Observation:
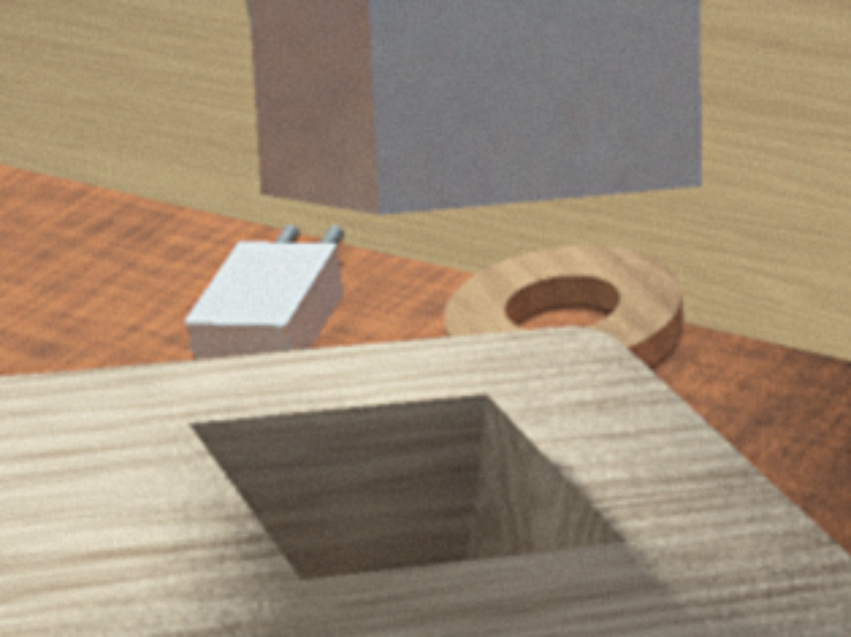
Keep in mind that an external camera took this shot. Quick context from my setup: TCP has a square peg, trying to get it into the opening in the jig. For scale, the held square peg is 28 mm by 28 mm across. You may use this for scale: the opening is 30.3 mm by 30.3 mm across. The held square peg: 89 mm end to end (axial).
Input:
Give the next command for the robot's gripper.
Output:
Tilt the square peg's rear end 8° right and 16° closer to the camera, pivoting on its tip. Shift the square peg 4 mm left. Then push it straight in.
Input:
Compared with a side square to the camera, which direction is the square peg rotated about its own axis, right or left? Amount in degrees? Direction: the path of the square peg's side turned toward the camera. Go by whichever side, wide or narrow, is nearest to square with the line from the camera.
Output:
23° right
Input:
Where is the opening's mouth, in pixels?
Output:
(401, 480)
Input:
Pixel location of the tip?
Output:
(473, 190)
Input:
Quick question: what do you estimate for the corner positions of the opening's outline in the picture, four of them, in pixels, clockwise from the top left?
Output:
(187, 422), (487, 393), (627, 541), (301, 580)
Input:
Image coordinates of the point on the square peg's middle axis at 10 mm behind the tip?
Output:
(468, 66)
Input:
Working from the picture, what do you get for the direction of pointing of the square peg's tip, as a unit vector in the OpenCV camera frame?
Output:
[0.05, 0.95, 0.31]
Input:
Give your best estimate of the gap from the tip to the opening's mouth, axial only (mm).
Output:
27
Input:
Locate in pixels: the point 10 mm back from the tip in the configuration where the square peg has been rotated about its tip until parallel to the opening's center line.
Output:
(486, 73)
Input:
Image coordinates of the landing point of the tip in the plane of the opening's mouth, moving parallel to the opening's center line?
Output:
(440, 484)
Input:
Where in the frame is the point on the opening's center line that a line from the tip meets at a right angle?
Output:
(430, 187)
